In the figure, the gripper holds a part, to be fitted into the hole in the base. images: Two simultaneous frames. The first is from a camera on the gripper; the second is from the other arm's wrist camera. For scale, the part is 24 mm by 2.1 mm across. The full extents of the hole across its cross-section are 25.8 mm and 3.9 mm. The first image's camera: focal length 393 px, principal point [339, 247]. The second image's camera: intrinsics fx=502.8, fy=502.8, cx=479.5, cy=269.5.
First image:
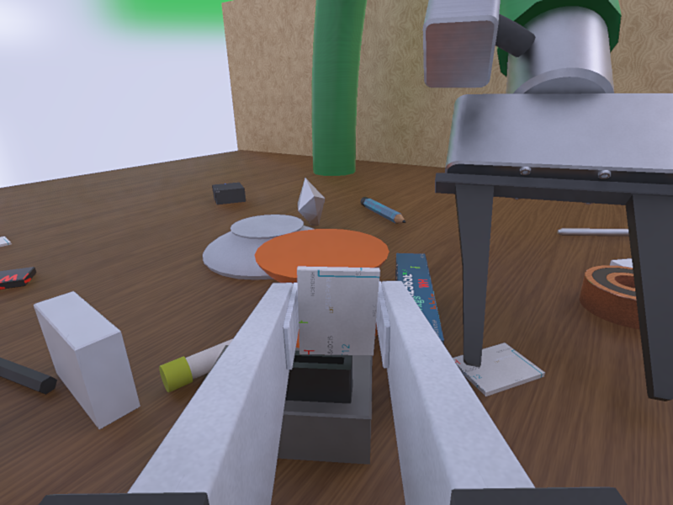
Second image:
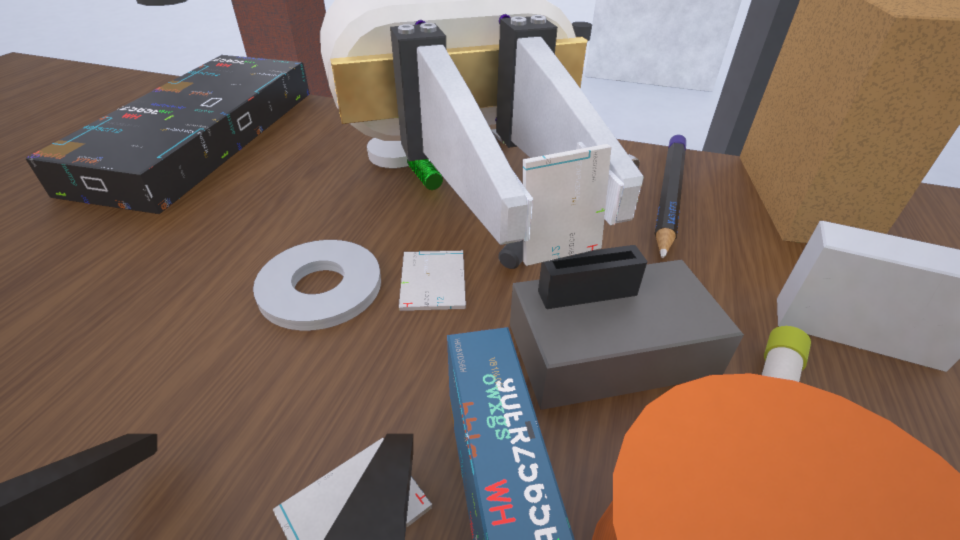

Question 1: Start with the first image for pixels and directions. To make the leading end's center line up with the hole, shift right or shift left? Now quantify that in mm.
10.2 mm left
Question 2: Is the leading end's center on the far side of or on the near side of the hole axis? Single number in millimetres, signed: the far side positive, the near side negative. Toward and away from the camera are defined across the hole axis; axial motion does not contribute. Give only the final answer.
-1.9
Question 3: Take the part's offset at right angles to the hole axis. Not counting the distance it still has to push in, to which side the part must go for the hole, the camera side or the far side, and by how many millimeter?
To the far side, 1.9 mm.
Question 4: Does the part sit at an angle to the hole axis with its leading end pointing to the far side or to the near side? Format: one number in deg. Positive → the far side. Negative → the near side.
+6
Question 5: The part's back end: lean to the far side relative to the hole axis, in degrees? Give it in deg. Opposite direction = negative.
-6
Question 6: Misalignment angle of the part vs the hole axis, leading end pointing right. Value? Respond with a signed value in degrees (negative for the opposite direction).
-2
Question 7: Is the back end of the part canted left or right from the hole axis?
right
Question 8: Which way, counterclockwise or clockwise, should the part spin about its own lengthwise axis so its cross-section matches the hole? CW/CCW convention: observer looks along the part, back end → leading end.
clockwise
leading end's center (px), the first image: [336, 352]
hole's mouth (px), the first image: [305, 359]
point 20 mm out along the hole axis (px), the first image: [302, 306]
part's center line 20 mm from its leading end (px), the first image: [337, 302]
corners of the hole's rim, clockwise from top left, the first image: [269, 354], [344, 357], [343, 364], [266, 361]
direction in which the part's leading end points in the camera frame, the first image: [-0.02, 0.89, 0.46]
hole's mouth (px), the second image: [594, 259]
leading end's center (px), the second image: [562, 255]
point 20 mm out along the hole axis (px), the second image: [606, 203]
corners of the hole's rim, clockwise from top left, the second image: [552, 261], [631, 250], [636, 258], [556, 269]
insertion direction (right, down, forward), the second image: [-0.01, 0.76, 0.65]
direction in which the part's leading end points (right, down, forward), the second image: [0.06, 0.81, 0.58]
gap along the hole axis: 3.1 mm
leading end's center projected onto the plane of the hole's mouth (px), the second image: [561, 263]
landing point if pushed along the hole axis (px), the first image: [336, 360]
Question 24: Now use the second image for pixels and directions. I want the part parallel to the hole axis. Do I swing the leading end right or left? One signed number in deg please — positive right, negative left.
-5
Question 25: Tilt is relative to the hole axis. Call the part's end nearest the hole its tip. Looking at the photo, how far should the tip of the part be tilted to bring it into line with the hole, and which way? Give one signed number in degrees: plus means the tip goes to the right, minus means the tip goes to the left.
-5°
